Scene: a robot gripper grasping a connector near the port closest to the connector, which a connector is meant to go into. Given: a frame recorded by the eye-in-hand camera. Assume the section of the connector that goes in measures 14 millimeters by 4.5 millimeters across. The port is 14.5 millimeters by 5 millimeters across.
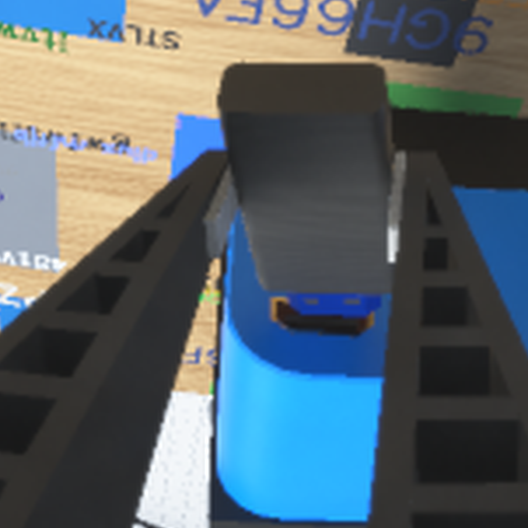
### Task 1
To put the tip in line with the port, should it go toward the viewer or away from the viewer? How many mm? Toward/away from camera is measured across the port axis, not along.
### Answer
Toward, 0.9 mm
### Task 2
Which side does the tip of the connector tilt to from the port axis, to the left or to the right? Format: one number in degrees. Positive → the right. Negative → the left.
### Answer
11
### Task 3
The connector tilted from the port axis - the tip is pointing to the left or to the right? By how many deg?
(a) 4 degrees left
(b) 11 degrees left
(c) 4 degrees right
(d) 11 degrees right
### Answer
d
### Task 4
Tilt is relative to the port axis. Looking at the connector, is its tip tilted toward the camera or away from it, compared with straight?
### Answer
away
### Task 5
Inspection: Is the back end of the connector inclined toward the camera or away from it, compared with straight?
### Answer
The back end is inclined 4° toward the camera.
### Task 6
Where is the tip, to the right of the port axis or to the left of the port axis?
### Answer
Right
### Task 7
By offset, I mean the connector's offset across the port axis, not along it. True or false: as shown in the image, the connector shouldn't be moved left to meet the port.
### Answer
False
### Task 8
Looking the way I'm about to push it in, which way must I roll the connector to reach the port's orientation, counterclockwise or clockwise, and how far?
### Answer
Counterclockwise, 5°.
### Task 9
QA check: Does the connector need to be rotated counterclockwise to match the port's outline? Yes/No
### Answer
Yes
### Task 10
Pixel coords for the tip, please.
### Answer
(335, 303)
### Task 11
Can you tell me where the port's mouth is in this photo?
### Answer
(322, 317)
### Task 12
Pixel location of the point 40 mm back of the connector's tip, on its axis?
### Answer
(307, 130)
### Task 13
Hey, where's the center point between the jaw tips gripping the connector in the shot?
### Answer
(320, 168)
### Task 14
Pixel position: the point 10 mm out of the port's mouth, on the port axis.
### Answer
(330, 281)
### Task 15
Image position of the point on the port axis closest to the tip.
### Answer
(325, 306)
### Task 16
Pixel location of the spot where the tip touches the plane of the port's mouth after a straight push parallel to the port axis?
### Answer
(332, 315)
